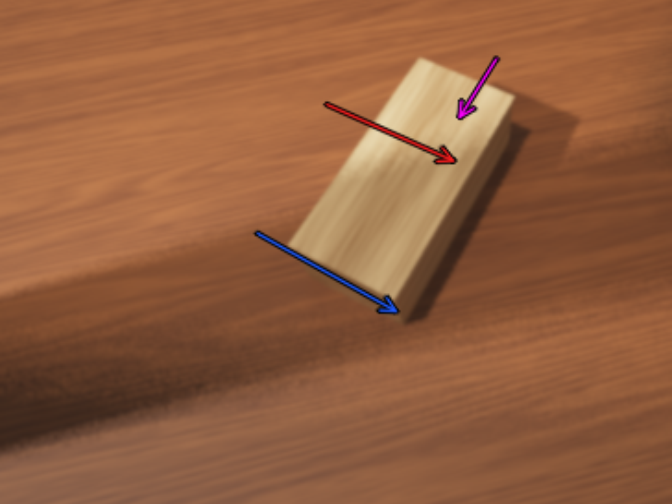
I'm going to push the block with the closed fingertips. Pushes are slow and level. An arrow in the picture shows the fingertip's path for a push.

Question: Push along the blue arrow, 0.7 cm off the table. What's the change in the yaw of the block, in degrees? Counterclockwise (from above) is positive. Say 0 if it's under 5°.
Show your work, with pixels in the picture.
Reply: The push goes from [257, 233] to [395, 311].
In the picture, it goes mostly right.
The center of mass is at [411, 187]. Projected to the push's height, it's at [413, 197].
The push's line passes below the center of mass.
Pushing right, below the center of mass, turns it counterclockwise.
Answer: 49
